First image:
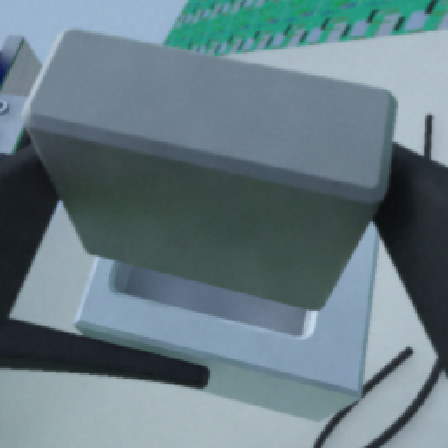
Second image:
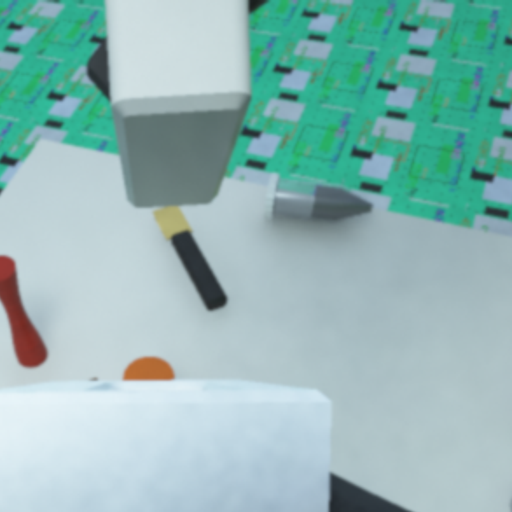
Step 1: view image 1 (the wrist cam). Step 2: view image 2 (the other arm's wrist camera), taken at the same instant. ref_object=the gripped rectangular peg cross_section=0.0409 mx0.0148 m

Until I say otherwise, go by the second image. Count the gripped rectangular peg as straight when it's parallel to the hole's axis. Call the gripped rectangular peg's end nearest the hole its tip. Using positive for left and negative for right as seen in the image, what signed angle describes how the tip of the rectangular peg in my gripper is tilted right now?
-3°

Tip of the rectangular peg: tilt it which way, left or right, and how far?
3° to the left

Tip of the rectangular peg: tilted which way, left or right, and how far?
3° to the right

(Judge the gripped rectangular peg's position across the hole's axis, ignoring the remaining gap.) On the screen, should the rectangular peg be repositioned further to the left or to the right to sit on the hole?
It should be repositioned further to the left.

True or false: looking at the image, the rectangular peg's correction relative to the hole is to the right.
False
